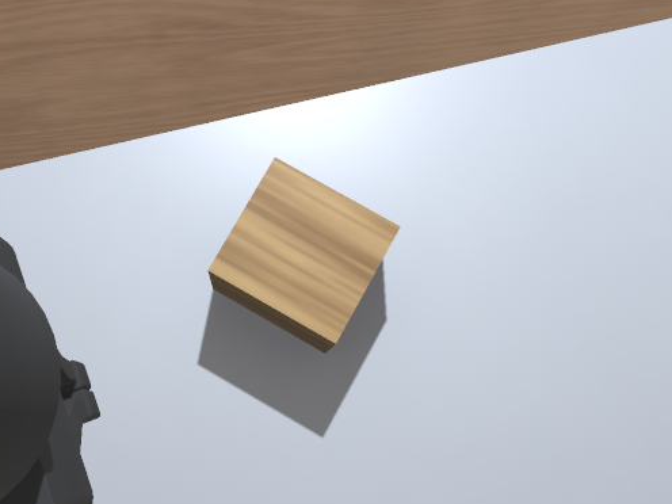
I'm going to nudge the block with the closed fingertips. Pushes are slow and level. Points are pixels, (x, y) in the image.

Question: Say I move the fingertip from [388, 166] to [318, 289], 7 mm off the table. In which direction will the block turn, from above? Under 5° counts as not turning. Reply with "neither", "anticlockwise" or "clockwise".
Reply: clockwise
